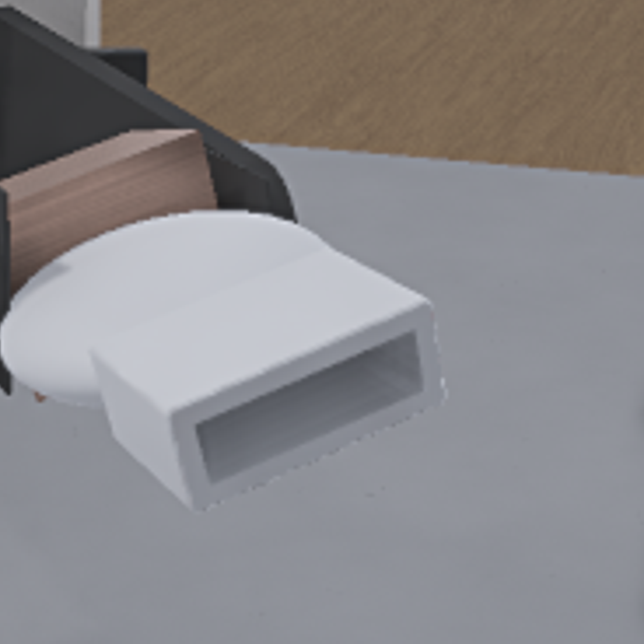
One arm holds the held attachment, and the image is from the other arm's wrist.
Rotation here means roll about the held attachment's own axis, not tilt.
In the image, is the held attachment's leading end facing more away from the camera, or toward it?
toward

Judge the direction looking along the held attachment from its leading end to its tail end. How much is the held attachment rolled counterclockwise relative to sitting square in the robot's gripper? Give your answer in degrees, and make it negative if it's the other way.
17

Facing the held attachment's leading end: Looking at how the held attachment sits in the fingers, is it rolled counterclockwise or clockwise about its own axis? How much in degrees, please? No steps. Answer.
counterclockwise, 17 deg
